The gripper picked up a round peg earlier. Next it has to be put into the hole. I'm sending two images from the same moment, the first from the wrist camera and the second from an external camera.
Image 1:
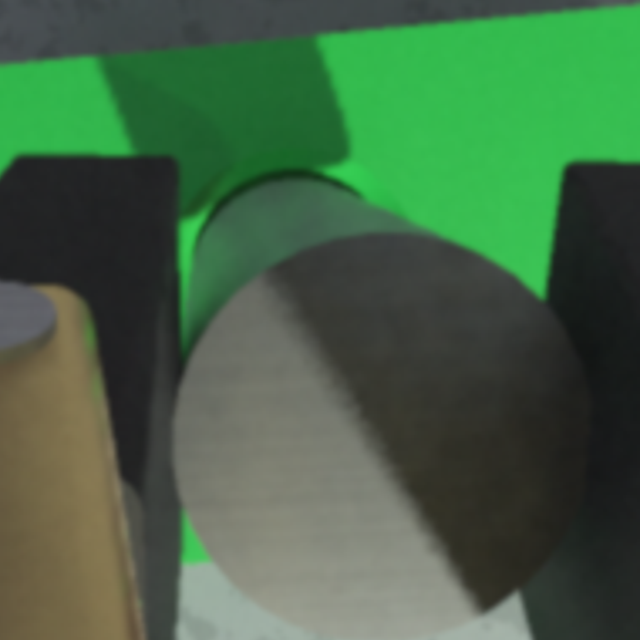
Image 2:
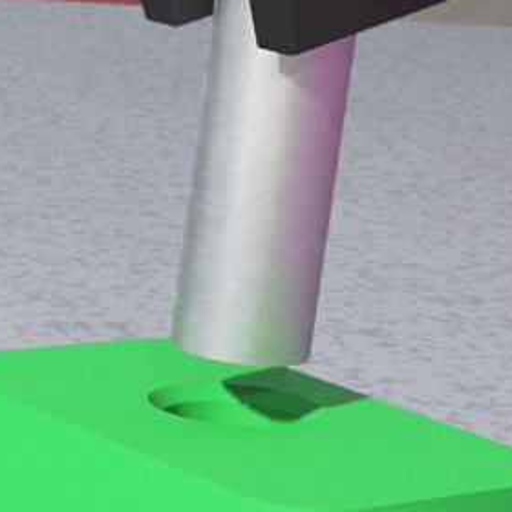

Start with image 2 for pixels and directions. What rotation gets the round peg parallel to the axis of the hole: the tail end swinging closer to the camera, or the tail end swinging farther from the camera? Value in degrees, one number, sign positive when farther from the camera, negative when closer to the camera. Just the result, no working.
0

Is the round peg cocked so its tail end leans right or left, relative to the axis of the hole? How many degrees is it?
right, 3°
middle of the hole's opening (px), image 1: [293, 275]
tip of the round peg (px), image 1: [296, 289]
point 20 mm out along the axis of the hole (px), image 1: [303, 318]
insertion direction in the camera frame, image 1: [0.02, -0.22, 0.97]
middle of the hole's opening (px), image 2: [234, 404]
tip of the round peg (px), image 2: [239, 348]
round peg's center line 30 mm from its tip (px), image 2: [272, 111]
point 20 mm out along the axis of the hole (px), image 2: [247, 247]
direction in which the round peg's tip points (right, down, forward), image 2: [-0.14, 0.98, 0.17]
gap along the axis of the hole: 7 mm
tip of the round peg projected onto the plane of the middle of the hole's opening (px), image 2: [234, 404]
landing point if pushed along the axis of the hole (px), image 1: [293, 275]

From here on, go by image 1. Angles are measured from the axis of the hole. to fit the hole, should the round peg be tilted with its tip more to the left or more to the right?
right

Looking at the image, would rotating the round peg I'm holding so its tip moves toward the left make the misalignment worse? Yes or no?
Yes
